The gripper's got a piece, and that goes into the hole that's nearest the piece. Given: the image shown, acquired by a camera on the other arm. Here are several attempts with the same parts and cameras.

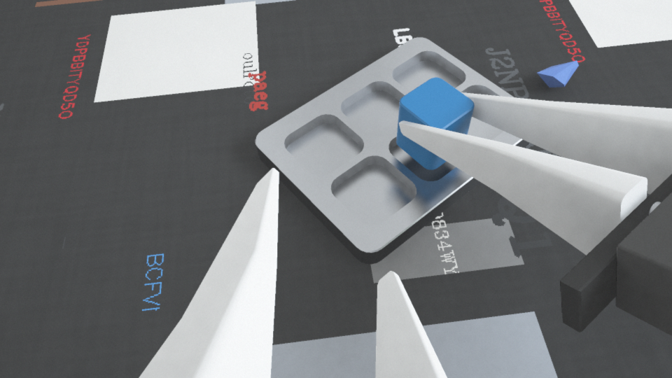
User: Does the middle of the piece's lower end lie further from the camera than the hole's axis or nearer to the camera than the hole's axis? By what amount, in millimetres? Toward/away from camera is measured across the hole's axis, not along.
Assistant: 0.0 mm
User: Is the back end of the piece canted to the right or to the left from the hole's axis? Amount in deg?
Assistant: 0 degrees
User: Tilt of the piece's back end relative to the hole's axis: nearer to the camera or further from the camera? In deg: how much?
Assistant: 0 degrees
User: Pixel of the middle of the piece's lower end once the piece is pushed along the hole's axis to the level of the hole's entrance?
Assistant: (429, 148)
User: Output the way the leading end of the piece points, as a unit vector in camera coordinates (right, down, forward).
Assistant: [0.03, 0.58, 0.81]

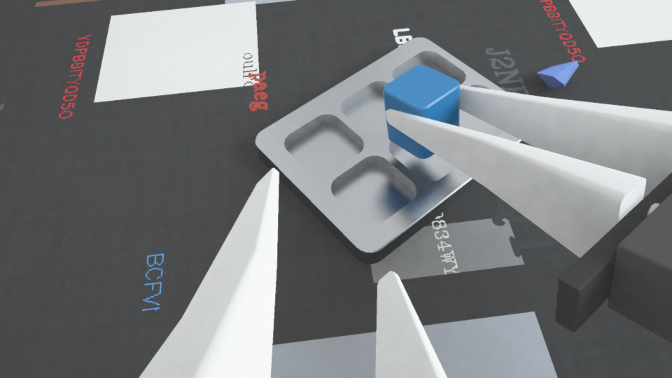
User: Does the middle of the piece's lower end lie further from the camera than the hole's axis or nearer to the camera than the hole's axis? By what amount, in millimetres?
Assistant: 4.0 mm nearer
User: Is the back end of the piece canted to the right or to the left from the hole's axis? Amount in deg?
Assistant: 9 degrees left
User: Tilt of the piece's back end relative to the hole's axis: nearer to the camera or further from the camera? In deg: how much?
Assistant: 8 degrees further
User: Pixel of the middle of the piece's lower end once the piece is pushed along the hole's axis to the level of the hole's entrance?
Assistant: (421, 154)
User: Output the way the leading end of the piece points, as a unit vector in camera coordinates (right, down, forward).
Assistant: [0.16, 0.70, 0.70]

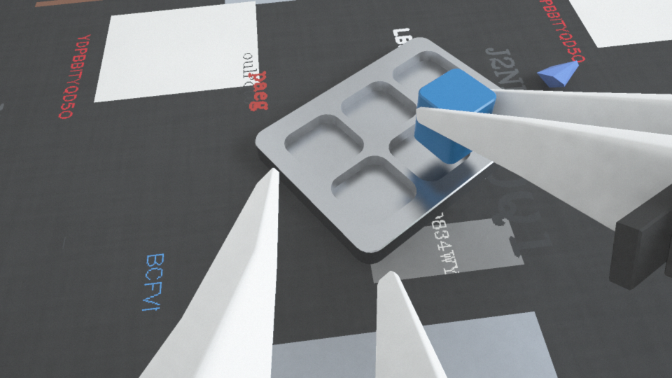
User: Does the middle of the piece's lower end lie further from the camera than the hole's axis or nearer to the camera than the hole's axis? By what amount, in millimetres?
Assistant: 1.3 mm nearer
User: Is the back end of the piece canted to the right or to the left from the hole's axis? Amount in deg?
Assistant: 1 degree left
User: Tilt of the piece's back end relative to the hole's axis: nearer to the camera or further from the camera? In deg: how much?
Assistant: 1 degree further
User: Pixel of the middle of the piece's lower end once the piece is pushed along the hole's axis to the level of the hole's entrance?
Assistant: (446, 153)
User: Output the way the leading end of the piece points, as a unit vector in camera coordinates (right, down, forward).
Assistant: [0.04, 0.60, 0.80]

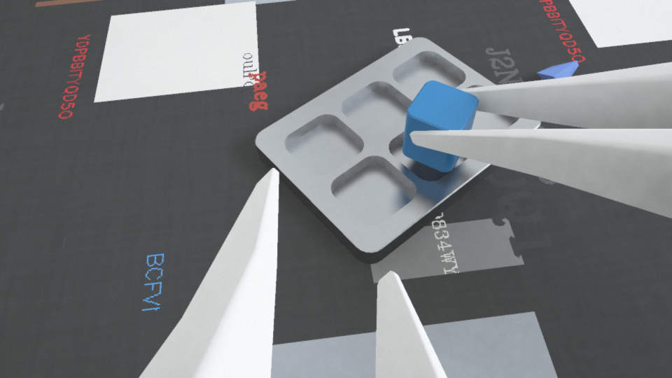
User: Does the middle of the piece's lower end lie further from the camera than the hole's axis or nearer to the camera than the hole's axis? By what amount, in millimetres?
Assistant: 1.8 mm nearer
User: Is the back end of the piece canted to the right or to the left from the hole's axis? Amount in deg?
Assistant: 1 degree right
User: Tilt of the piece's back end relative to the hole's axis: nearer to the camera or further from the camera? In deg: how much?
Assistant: 0 degrees
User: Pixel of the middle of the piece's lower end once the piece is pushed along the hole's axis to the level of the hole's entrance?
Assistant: (434, 152)
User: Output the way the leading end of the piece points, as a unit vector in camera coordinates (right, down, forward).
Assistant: [0.03, 0.58, 0.81]

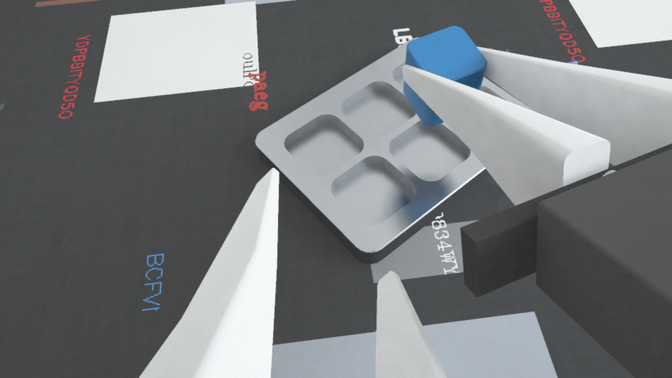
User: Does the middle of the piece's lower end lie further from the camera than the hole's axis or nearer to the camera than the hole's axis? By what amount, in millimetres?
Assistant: 2.5 mm further
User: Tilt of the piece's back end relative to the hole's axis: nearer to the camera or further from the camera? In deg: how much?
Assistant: 7 degrees nearer
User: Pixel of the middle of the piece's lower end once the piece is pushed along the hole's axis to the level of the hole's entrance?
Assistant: (431, 144)
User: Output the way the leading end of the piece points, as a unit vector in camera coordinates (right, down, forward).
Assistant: [0.05, 0.48, 0.88]

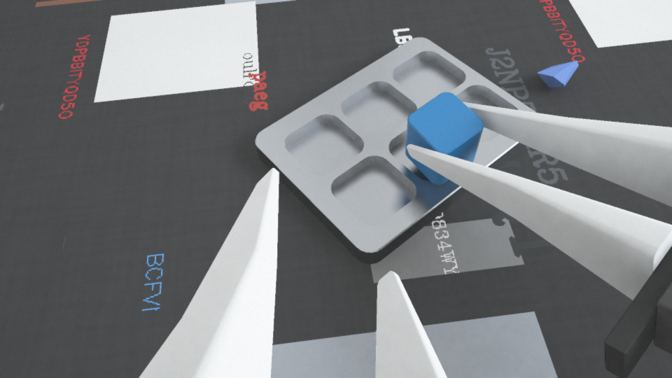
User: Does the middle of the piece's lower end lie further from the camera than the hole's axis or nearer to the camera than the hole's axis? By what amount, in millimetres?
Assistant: 4.9 mm nearer
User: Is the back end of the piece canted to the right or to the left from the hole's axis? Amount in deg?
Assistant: 1 degree left
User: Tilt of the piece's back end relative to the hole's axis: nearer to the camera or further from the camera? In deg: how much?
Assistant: 8 degrees nearer
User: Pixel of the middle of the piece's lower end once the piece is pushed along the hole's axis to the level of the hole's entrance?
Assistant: (439, 158)
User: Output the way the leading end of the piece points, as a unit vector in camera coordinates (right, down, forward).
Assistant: [0.08, 0.47, 0.88]

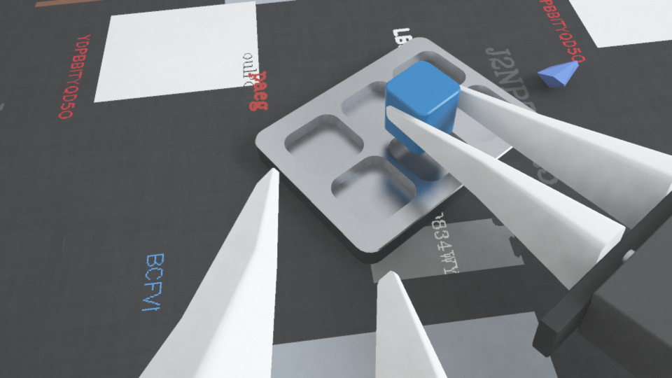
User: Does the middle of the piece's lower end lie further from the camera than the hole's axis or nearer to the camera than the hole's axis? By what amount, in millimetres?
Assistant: 4.7 mm further
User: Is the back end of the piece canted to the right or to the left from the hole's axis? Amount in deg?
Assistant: 1 degree left
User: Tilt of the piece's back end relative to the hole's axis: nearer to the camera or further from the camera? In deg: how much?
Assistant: 3 degrees nearer
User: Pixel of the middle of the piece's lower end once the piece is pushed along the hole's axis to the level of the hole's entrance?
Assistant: (417, 139)
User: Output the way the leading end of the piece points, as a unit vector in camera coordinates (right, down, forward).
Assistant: [0.06, 0.55, 0.83]

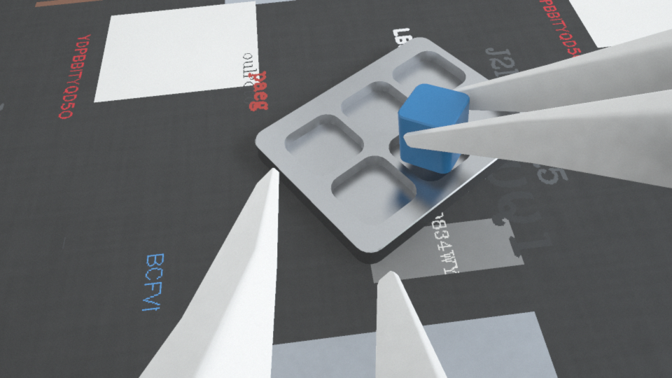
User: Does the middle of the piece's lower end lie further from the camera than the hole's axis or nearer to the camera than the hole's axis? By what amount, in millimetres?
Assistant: 4.4 mm nearer
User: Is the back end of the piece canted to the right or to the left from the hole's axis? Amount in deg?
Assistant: 6 degrees left
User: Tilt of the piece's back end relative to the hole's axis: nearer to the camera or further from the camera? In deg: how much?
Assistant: 5 degrees further
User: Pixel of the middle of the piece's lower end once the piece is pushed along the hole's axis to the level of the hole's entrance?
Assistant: (432, 156)
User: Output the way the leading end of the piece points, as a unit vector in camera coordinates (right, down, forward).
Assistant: [0.13, 0.66, 0.74]
